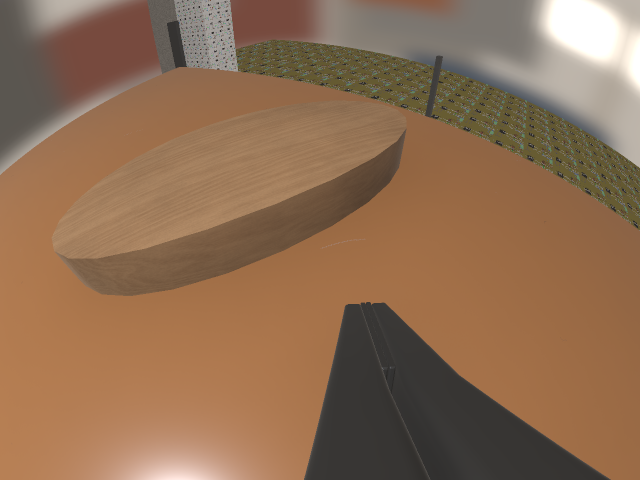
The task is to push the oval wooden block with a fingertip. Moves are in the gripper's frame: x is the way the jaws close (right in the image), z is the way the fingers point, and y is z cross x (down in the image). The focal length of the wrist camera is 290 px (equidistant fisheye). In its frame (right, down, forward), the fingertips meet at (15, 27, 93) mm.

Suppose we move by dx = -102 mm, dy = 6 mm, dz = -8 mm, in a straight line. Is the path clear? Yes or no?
Yes
